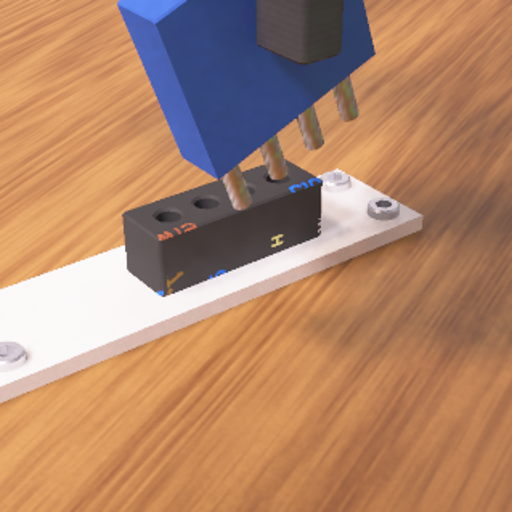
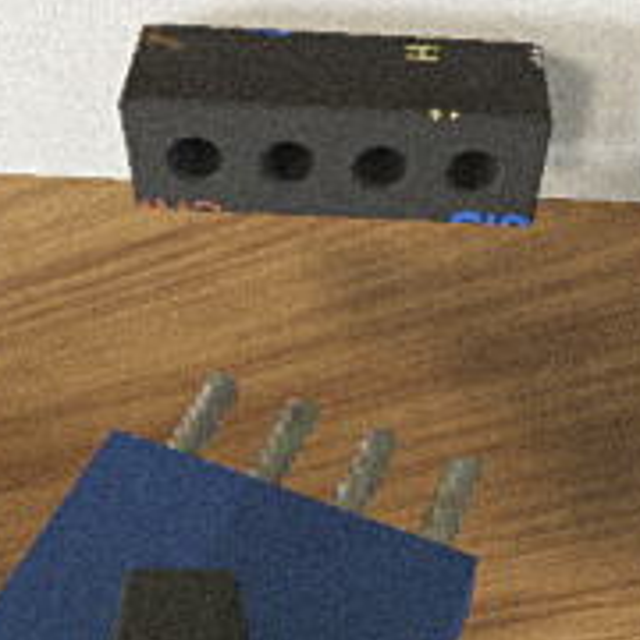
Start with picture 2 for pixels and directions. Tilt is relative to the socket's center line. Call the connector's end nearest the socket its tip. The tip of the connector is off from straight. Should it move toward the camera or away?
away

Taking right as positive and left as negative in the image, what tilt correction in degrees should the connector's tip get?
-21°

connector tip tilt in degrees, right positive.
21

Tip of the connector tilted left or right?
Right

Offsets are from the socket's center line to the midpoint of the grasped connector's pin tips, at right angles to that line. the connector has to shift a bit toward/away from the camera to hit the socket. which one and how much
toward, 18.5 mm

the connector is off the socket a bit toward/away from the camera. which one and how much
away, 18.5 mm

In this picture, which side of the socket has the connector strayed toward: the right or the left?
It has strayed toward the right.

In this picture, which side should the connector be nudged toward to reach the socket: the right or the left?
It should be nudged toward the left.
